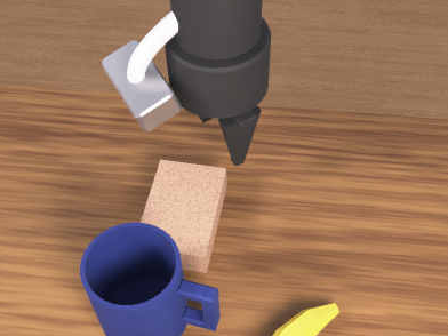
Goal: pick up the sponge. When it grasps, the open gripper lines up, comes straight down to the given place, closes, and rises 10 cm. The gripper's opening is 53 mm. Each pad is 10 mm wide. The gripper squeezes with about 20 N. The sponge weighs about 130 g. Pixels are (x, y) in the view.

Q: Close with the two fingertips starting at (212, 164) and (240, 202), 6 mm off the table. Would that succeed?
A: No
